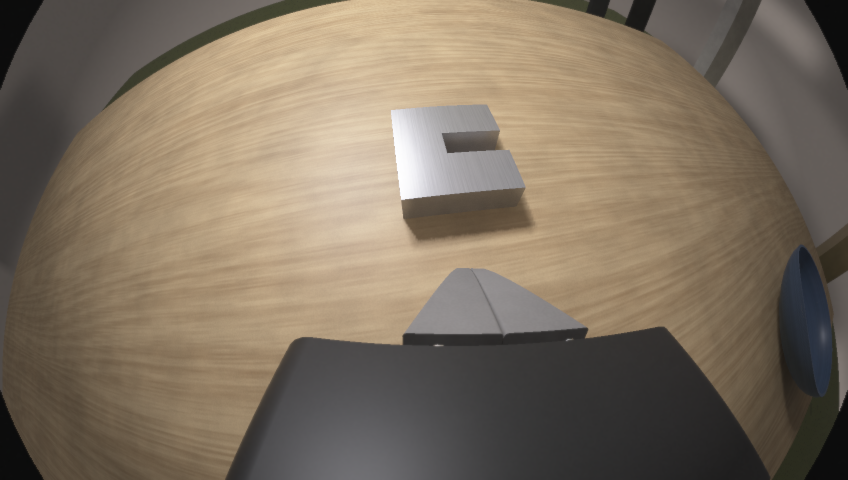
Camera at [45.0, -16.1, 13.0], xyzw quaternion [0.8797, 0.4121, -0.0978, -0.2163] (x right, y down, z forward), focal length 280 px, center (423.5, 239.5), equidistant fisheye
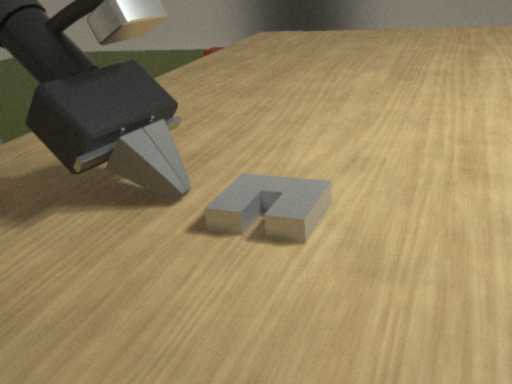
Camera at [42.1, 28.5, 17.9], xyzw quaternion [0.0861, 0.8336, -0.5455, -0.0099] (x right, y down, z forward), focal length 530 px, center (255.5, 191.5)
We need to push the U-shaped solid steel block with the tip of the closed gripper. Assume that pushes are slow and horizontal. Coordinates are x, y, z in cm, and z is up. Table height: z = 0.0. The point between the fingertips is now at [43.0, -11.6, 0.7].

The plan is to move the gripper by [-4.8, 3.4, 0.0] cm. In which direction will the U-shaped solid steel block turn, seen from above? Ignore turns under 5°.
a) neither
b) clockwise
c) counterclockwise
a

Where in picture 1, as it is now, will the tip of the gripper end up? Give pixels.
[452, 179]

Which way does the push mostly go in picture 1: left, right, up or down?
up

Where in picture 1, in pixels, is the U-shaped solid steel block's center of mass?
[447, 153]

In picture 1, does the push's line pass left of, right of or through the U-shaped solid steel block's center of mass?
Through it
